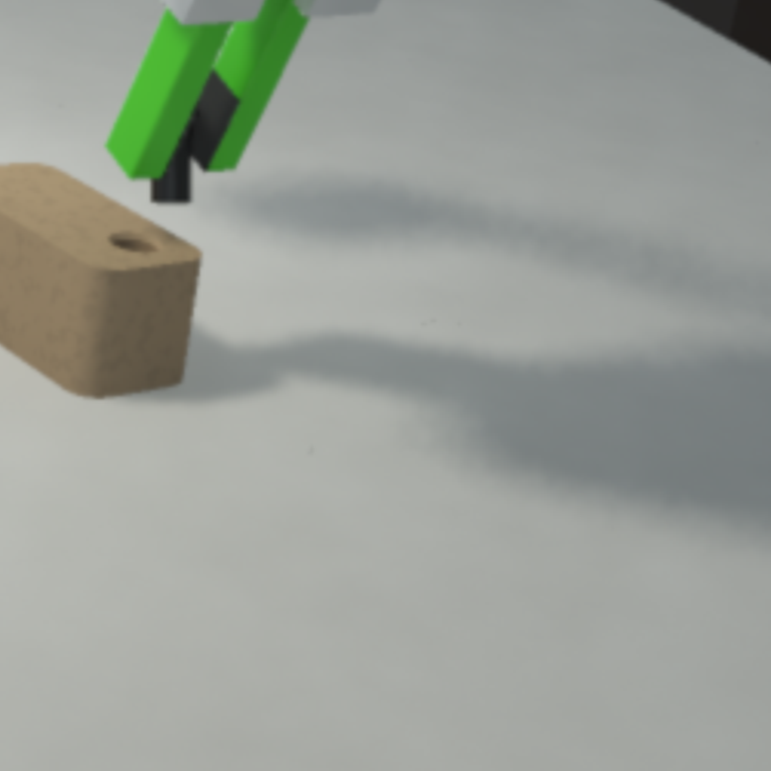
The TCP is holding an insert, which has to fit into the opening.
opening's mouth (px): [135, 242]
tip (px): [171, 202]
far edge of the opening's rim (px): [137, 234]
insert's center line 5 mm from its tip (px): [171, 180]
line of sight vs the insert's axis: 84.9 deg
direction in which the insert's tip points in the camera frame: [0.00, 1.00, 0.06]
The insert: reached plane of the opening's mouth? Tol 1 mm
no
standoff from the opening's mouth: 7 mm
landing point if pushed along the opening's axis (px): [167, 230]
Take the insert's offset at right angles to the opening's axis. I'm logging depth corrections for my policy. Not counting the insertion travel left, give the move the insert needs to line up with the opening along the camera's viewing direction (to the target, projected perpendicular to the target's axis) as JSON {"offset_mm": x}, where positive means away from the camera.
{"offset_mm": -11}
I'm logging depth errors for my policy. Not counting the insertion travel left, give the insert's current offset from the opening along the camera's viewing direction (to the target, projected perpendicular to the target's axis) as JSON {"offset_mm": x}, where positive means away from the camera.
{"offset_mm": 11}
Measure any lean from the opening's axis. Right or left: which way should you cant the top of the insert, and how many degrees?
Right, 7.9 degrees
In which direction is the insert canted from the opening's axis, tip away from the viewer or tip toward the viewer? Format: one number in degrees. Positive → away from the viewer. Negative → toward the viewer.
-13.5
